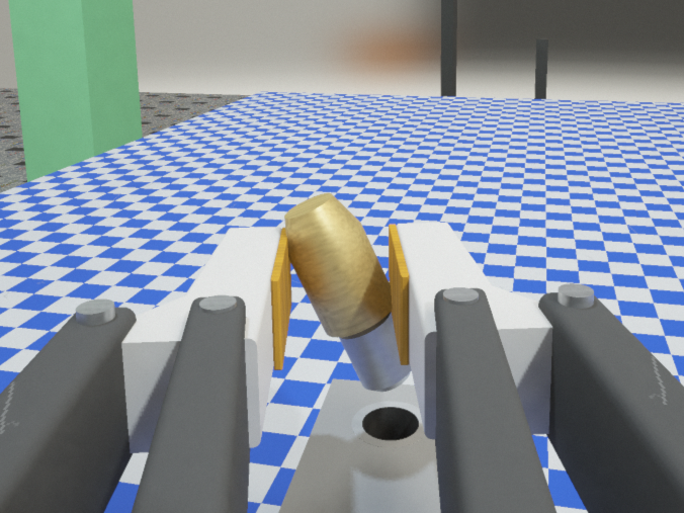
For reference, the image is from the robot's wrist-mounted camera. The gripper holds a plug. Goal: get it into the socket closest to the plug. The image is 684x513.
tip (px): (391, 378)
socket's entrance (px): (390, 423)
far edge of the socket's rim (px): (390, 406)
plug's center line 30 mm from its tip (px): (323, 236)
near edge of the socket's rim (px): (390, 440)
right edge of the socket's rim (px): (419, 423)
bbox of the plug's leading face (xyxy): [373, 365, 410, 391]
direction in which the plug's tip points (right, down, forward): [0.40, 0.90, 0.18]
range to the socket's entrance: 14.9 cm
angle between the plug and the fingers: 90 deg
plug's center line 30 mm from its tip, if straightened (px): (391, 222)
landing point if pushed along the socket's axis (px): (391, 431)
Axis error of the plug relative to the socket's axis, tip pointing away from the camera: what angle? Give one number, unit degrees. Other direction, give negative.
0
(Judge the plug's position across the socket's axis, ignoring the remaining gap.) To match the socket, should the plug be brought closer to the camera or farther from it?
Farther
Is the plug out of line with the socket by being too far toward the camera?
Yes
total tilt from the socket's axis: 24 deg
